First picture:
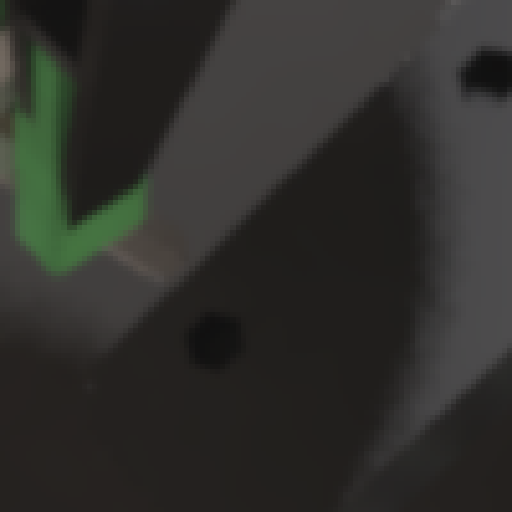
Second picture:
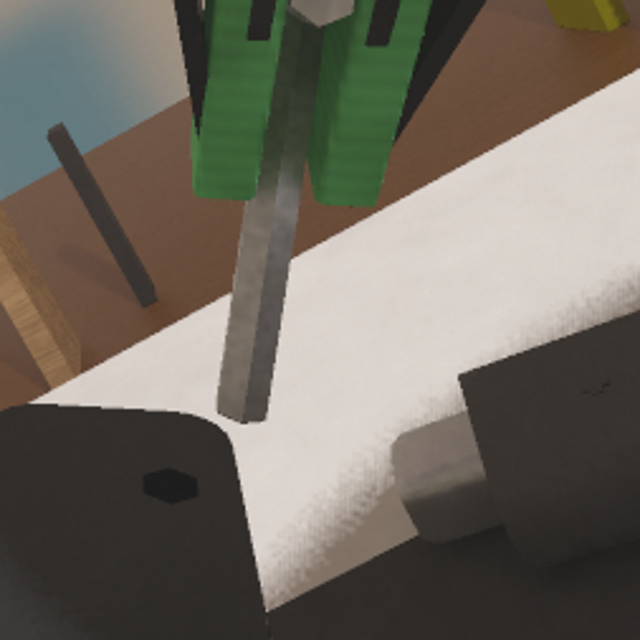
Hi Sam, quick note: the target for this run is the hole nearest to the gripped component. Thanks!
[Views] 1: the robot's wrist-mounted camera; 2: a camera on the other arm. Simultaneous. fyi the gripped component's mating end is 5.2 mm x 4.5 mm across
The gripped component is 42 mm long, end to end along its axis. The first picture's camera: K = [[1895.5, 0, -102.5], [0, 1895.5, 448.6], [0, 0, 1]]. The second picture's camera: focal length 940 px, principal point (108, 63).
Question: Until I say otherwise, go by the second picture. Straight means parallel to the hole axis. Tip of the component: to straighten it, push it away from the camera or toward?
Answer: Away
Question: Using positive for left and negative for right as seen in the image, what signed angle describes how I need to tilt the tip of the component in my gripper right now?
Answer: -4°
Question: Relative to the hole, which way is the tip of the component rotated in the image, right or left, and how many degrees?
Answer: Left, 4 degrees
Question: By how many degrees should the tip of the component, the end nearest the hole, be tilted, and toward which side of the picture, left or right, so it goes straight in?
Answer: 4° to the right
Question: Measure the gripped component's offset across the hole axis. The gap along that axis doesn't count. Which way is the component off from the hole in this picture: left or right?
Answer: right
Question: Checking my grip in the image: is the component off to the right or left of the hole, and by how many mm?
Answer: Right, 6 mm
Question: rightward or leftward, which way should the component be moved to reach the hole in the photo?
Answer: leftward
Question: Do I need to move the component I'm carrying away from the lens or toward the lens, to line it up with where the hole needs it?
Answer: I need to move it away from the lens.
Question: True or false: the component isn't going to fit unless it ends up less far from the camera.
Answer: False
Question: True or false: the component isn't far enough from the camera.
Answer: True
